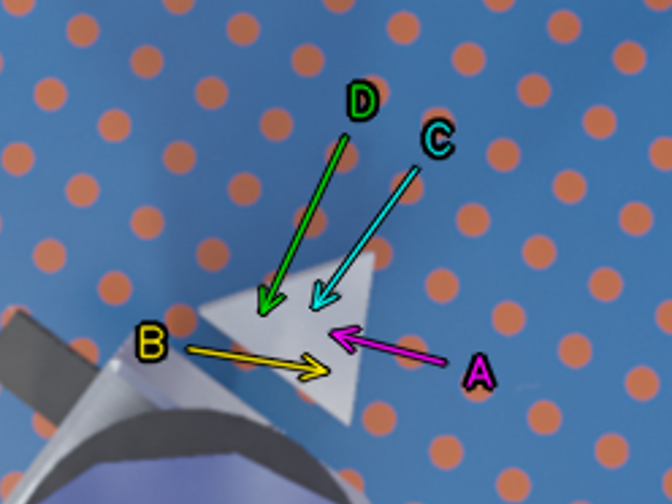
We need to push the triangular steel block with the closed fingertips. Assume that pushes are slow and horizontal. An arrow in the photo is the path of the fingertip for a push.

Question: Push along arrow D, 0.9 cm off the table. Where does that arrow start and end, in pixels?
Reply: From (345, 137) to (263, 312)

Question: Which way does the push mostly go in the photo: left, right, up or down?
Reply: down

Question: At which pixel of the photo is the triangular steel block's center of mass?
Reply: (303, 326)

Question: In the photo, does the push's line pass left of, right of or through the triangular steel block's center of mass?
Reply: Left of it

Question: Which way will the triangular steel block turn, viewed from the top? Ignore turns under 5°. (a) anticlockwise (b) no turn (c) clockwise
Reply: a
